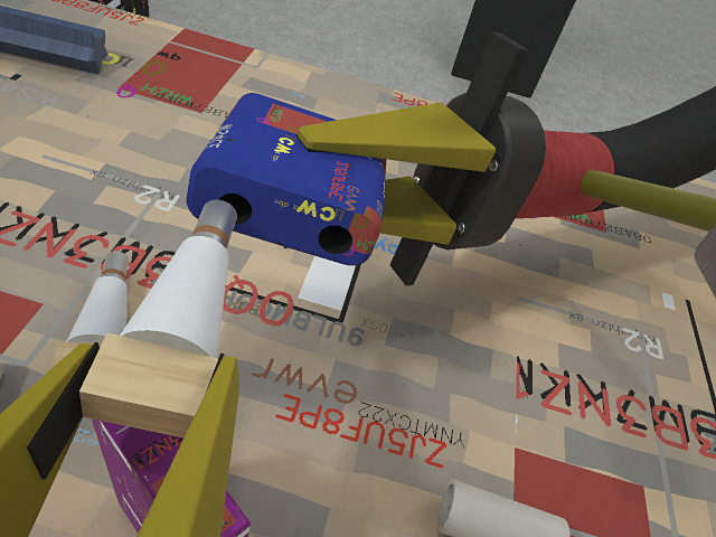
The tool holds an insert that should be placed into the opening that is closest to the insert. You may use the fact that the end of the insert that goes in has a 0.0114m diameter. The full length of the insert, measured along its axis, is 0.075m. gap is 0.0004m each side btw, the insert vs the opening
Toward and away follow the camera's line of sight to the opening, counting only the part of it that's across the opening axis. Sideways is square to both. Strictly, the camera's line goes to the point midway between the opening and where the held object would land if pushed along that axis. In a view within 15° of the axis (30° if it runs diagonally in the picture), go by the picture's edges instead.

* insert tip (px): (220, 212)
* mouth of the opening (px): (234, 209)
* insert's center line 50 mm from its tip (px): (174, 335)
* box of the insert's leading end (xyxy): [204, 199, 236, 223]
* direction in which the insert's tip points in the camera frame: [0.09, -0.73, 0.68]
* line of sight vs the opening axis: 34.3°
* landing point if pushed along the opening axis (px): (224, 204)
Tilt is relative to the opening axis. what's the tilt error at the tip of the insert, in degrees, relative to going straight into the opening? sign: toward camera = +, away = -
+10.5°
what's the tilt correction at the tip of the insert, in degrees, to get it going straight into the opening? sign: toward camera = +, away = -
-10.5°
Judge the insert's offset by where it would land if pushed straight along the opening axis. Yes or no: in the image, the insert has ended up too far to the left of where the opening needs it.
Yes
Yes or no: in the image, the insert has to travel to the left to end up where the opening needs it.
No
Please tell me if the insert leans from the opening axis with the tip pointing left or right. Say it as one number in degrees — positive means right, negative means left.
-5.0
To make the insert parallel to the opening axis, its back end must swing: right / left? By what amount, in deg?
left, 5.0°
